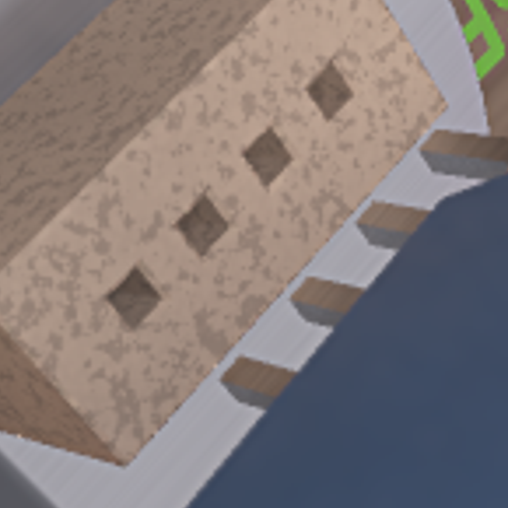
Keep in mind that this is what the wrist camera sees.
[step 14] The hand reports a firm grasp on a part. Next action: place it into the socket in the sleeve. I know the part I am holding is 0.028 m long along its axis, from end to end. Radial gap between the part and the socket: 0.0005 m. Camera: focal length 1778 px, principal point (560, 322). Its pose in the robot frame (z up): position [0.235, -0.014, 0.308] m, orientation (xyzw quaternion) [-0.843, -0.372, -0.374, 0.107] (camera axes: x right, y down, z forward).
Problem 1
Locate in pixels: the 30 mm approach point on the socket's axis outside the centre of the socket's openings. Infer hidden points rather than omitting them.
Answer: (507, 212)
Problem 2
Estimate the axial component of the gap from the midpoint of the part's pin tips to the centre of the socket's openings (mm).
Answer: 10 mm
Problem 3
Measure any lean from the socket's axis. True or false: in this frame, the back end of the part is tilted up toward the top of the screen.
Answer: False
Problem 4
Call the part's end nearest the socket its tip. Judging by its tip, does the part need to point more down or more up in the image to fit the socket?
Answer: down
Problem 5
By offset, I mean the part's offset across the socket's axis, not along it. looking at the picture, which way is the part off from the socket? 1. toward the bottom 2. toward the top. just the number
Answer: 1
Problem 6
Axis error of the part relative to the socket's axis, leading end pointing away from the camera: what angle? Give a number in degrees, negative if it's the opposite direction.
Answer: -1
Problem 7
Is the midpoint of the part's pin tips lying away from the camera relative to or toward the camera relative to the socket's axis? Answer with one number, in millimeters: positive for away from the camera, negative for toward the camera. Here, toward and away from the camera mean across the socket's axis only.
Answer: 3
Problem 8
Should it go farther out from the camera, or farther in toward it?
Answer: Farther in toward the camera, 3 mm.
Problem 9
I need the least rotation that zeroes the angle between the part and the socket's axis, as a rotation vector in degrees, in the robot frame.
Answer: [-2, -3, 0]
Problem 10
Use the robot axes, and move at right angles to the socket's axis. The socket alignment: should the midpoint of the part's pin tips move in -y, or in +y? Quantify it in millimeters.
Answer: +y, 2 mm
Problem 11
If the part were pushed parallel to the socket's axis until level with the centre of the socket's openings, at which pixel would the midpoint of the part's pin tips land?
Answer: (262, 251)
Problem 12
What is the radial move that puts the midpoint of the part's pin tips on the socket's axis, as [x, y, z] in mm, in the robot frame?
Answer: [-4.9, 1.5, 0.0]
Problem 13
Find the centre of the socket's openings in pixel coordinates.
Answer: (240, 191)
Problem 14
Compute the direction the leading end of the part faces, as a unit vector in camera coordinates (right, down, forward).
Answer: [-0.71, -0.16, 0.69]
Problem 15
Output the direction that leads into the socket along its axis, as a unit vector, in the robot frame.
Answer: [0.00, 0.00, -1.00]
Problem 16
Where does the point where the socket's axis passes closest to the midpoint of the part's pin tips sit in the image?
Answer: (317, 197)
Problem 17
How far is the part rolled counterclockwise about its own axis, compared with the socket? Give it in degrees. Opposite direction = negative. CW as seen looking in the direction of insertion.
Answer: 2
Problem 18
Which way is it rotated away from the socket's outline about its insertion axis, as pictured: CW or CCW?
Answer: CCW
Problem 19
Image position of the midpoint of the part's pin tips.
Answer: (339, 260)
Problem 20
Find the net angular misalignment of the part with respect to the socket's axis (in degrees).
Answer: 3°
